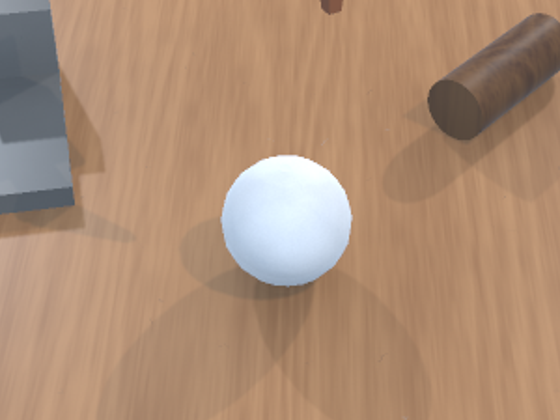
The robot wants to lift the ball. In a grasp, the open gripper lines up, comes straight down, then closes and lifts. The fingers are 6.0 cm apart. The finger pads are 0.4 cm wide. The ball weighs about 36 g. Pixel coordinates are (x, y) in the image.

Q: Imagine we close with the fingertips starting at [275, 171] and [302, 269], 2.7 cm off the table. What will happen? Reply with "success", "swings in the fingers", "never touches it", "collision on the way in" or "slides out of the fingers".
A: success
